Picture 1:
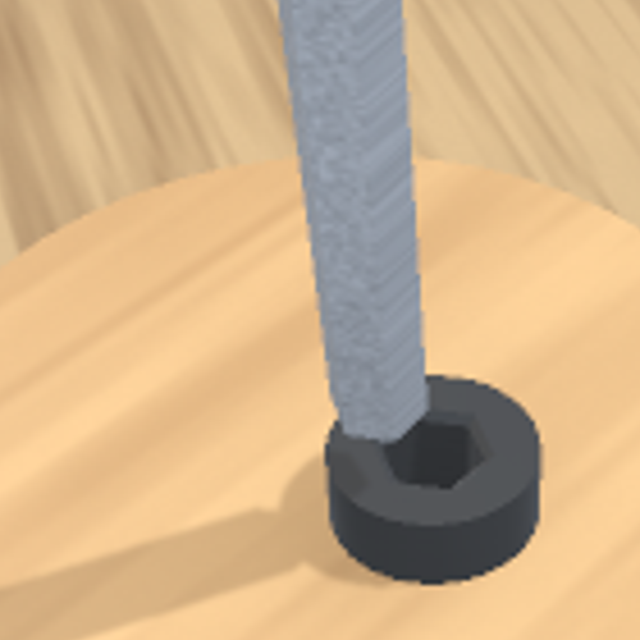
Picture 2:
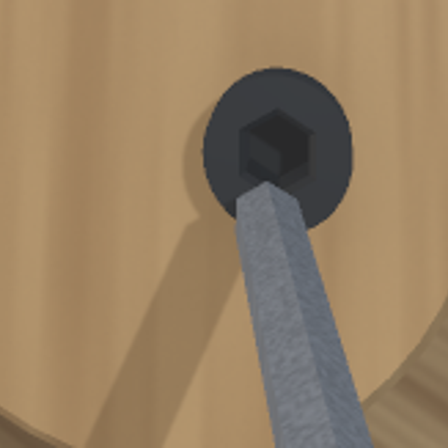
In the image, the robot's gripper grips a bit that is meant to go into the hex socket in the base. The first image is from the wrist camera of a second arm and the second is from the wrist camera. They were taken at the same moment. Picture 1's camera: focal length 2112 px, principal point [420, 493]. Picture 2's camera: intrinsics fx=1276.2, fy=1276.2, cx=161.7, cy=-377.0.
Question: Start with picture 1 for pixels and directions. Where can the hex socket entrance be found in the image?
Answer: [432, 447]
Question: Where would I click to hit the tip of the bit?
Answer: [379, 405]
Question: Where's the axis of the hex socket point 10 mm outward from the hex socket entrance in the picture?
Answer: [429, 351]
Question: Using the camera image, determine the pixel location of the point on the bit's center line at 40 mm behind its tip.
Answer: [342, 30]
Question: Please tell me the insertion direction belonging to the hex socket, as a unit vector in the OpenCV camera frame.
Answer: [0.03, 0.71, 0.71]
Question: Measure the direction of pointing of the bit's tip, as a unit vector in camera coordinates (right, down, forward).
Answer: [0.04, 0.51, 0.86]
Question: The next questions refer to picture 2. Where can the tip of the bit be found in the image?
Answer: [265, 214]
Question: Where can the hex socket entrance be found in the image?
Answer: [277, 154]
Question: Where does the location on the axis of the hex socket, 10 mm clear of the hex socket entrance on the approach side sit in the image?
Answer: [273, 173]
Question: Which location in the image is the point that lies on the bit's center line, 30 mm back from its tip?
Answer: [305, 376]
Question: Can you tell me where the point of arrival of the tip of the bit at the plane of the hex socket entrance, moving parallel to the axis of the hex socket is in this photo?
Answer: [268, 199]
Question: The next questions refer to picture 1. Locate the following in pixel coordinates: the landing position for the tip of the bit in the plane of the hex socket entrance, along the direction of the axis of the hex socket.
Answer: [382, 474]
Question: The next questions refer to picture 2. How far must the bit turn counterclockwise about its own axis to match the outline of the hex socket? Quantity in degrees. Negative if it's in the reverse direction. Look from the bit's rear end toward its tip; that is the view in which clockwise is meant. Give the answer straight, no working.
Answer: 0.0
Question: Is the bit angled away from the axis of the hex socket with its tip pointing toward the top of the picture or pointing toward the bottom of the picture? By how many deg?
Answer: up, 11.2°
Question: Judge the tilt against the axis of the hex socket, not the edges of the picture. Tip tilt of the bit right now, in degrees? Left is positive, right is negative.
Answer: +8.6°
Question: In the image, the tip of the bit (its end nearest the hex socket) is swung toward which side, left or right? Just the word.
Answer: left
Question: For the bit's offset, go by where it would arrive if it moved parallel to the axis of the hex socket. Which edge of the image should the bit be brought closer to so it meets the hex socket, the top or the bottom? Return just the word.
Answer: top
